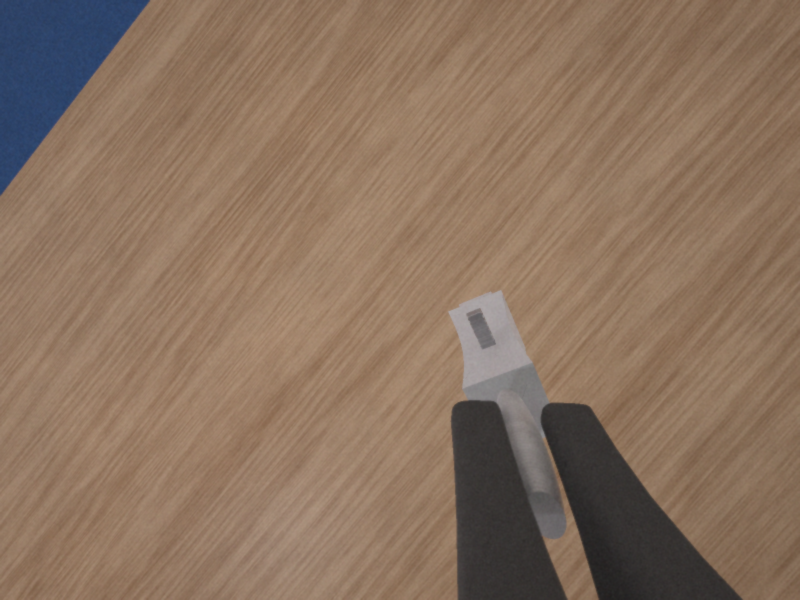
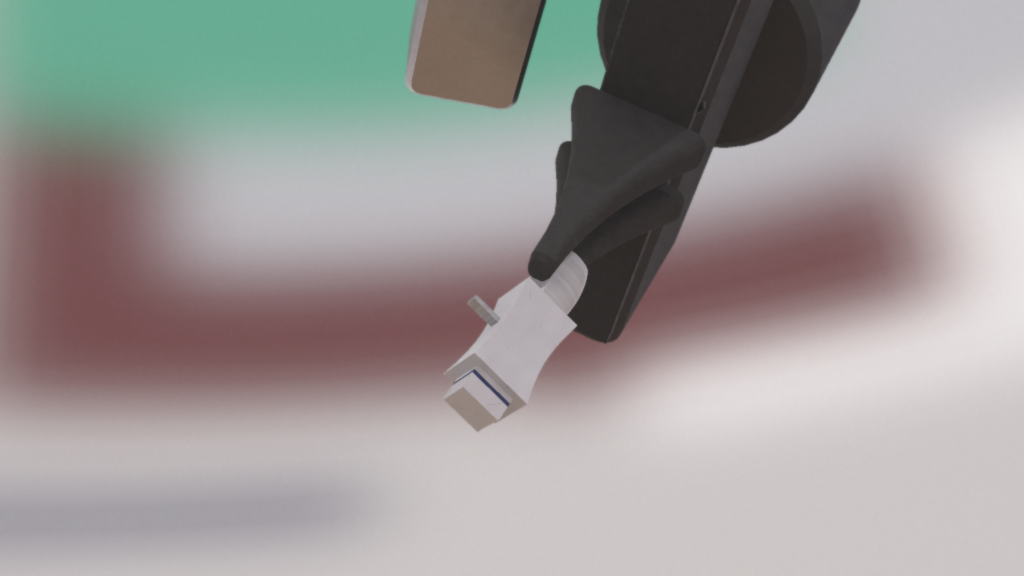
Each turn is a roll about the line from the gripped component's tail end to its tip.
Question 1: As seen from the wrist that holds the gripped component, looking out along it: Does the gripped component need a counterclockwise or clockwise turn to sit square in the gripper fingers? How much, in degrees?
Clockwise, 27 degrees
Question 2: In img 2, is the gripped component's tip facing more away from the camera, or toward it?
Toward
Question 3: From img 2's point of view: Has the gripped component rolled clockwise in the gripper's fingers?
Yes
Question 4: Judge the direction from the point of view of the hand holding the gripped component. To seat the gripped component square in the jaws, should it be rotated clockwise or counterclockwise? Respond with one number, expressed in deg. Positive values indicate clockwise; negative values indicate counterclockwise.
27
